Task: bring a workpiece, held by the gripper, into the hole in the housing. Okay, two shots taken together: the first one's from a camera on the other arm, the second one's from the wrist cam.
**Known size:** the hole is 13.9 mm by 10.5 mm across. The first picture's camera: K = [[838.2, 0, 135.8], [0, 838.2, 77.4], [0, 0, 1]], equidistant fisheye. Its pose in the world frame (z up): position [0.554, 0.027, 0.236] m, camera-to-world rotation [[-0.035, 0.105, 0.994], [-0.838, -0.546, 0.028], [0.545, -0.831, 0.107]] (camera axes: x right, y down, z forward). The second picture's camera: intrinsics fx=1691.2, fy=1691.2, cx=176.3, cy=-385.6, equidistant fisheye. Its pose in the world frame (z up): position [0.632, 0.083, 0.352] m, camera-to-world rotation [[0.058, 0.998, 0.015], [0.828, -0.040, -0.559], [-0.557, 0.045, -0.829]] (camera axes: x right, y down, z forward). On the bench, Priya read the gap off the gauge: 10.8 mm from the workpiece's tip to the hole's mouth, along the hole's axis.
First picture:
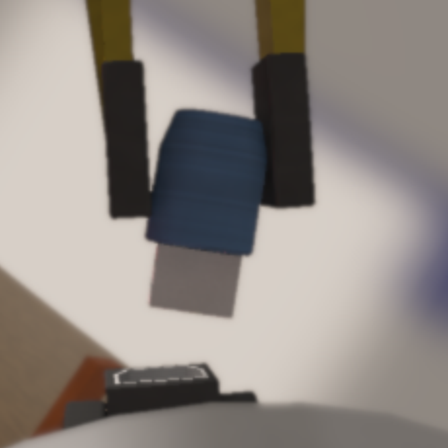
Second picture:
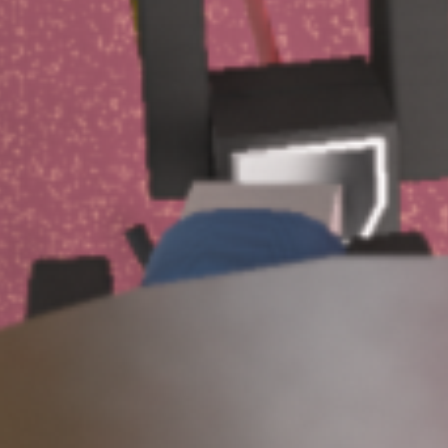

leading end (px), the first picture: [187, 311]
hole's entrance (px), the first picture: [159, 373]
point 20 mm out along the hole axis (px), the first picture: [152, 257]
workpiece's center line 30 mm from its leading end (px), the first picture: [215, 135]
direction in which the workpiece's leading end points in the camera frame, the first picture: [-0.16, 0.96, -0.21]
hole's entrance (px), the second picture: [310, 198]
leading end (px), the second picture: [268, 229]
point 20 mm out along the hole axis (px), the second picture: [336, 283]
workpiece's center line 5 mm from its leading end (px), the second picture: [261, 254]
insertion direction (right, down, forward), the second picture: [-0.04, -0.06, 1.00]
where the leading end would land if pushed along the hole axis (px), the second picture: [258, 186]
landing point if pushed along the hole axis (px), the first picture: [191, 373]
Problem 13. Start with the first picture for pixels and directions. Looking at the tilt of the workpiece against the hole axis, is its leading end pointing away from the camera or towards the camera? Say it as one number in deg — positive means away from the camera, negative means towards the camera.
-4.0
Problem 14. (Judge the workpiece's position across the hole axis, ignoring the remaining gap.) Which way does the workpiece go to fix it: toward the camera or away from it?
Away from the camera, 1.5 mm.
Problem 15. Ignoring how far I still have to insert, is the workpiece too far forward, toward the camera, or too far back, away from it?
It's too far forward.
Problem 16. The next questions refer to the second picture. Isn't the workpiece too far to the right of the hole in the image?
No
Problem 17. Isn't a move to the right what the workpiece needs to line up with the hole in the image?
Yes
